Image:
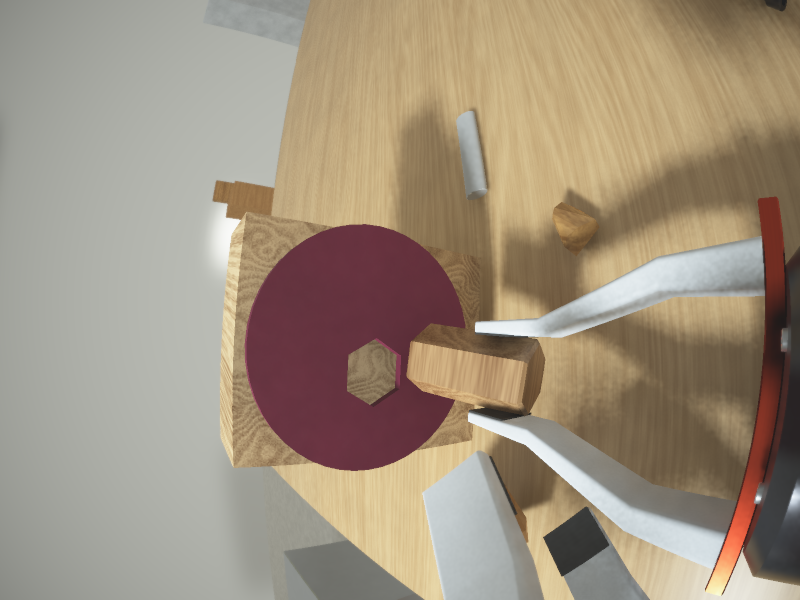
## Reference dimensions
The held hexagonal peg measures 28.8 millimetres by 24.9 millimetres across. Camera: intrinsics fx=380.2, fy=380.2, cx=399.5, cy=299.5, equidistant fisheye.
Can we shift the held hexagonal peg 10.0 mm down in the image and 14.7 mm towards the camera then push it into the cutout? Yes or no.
No. Swing the held hexagonal peg's tail end 4 degrees up in the image and 21 degrees towards the camera, pivoting on its tip. Then make that move, and guide it straight in.
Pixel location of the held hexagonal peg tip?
(424, 357)
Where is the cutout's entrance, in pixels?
(375, 372)
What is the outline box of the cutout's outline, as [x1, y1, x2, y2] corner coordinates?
[347, 340, 400, 405]
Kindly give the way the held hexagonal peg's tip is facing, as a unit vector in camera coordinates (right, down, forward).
[-0.79, -0.09, 0.61]
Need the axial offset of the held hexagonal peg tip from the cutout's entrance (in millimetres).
12.8
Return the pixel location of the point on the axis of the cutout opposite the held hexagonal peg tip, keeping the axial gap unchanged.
(390, 376)
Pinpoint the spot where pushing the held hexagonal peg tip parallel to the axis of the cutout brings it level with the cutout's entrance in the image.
(407, 355)
